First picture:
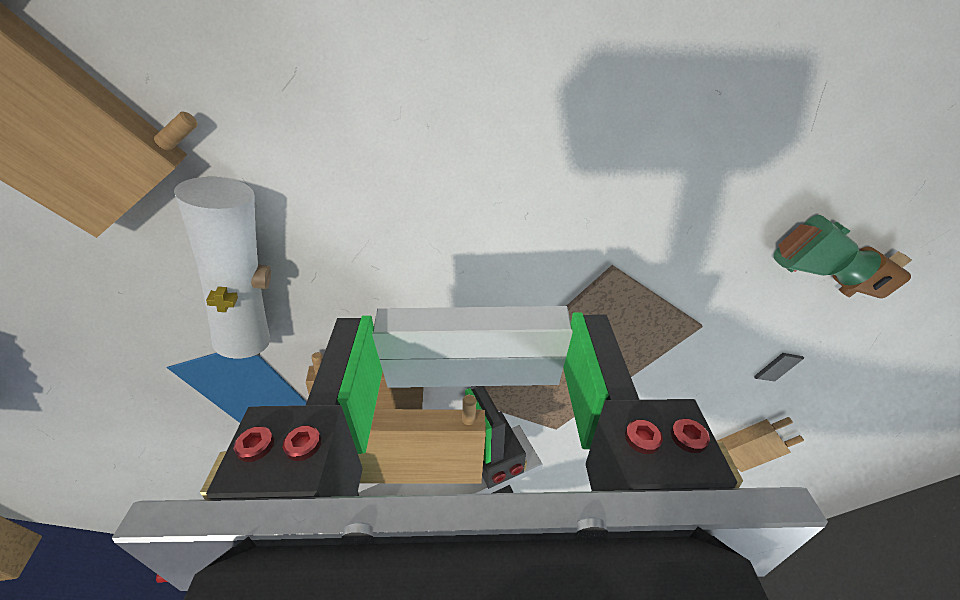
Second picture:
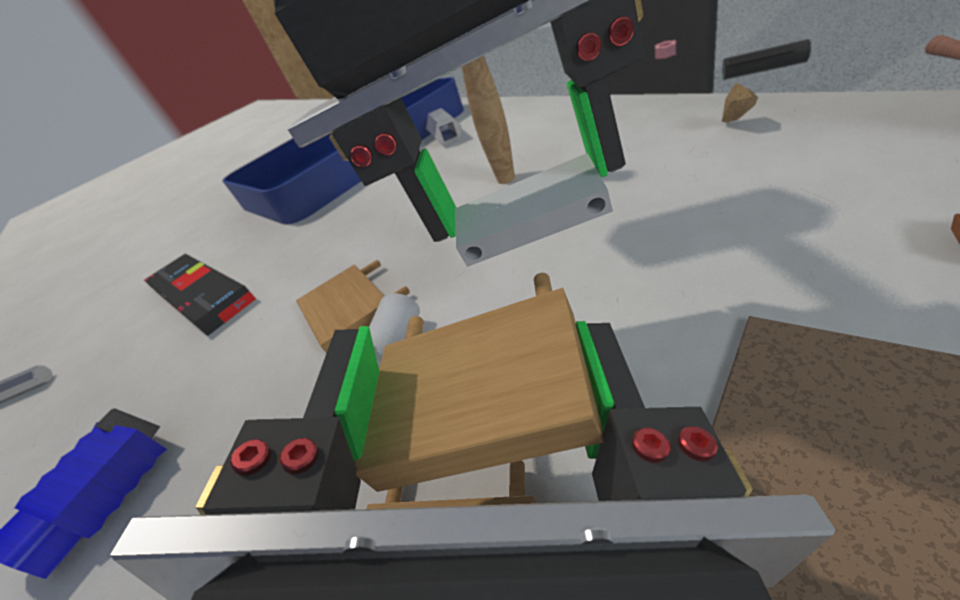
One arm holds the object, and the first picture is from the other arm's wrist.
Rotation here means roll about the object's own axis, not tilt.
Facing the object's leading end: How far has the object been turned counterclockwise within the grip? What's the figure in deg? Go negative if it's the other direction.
-23
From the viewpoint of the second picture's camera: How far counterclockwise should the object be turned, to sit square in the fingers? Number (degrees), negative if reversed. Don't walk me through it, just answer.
-23
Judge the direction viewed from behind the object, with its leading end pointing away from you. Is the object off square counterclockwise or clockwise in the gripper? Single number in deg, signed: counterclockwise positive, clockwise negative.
23
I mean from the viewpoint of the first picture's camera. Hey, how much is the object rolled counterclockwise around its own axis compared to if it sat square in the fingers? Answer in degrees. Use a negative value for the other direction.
-23
